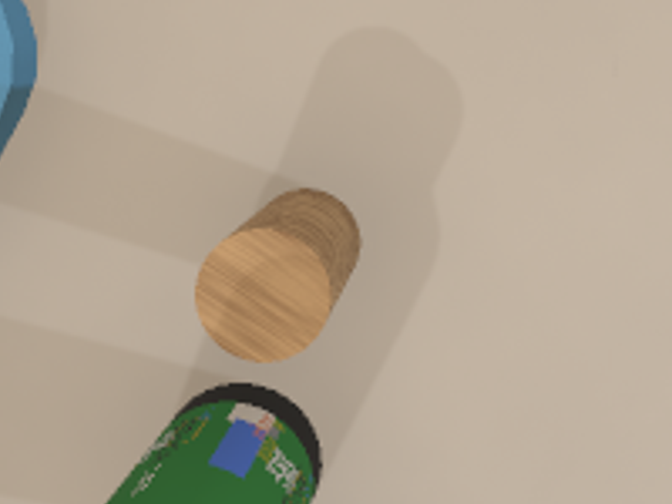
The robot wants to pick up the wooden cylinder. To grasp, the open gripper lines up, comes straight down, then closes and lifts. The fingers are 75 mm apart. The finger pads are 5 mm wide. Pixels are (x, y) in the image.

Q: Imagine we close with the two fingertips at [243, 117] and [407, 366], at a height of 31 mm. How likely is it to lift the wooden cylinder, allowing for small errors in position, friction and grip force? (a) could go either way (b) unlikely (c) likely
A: a
